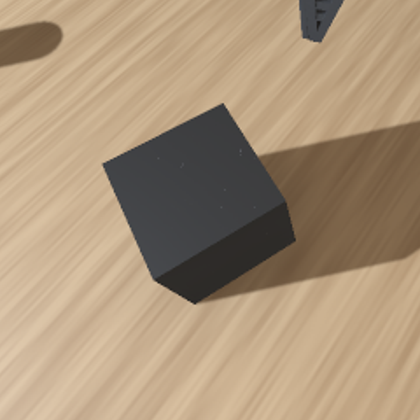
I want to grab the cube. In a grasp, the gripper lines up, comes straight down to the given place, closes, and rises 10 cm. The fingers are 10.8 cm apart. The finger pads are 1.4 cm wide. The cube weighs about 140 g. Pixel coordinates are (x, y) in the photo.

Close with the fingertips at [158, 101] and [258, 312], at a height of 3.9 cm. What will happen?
It's held firmly, and lifts cleanly.
